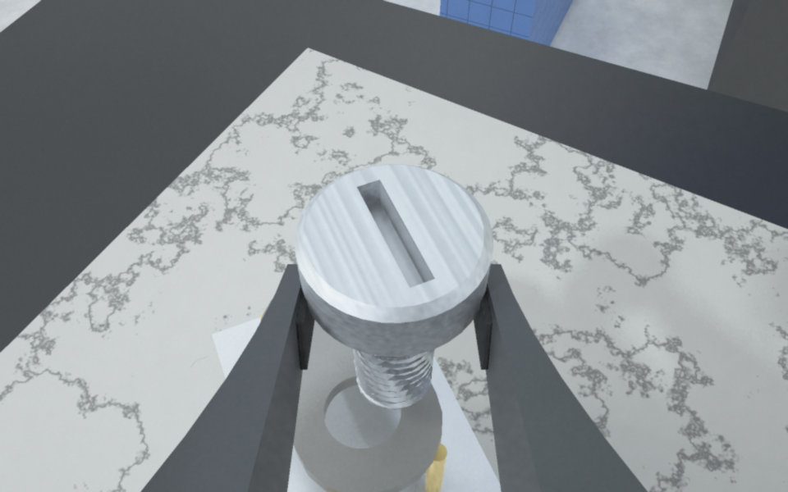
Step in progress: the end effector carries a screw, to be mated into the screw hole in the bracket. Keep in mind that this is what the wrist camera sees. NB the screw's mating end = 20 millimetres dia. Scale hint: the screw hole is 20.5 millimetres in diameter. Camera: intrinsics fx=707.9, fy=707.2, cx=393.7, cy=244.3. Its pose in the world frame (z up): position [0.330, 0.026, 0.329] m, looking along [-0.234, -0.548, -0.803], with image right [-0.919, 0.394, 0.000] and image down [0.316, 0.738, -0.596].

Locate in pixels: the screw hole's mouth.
(362, 410)

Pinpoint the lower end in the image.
(394, 375)

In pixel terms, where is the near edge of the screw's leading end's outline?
(395, 408)

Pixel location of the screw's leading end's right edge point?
(428, 373)

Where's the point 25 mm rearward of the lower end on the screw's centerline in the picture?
(394, 326)

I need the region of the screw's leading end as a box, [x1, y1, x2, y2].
[359, 344, 429, 408]

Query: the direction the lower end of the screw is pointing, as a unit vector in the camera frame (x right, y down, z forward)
[0.00, 0.60, 0.80]

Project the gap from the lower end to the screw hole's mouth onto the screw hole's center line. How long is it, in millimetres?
9 mm

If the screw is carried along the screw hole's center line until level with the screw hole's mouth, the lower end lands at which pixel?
(394, 389)

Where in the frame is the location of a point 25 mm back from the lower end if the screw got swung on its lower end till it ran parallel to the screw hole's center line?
(394, 326)

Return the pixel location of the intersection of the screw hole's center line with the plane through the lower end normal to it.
(361, 397)

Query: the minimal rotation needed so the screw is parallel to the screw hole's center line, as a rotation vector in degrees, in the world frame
[0, 0, 0]

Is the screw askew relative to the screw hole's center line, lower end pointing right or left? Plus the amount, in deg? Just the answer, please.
0°

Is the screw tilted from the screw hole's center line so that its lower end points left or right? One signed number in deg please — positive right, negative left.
0

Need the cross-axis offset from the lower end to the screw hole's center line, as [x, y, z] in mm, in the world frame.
[10.1, 2.2, 0.0]

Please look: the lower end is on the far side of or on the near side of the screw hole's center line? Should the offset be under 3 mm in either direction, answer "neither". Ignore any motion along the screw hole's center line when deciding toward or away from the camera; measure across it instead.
Far side

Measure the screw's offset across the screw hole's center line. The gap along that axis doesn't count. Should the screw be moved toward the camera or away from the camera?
toward the camera

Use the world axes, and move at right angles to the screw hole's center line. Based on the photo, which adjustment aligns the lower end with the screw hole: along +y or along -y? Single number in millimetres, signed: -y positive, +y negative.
-2

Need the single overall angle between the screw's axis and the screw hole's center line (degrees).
0°
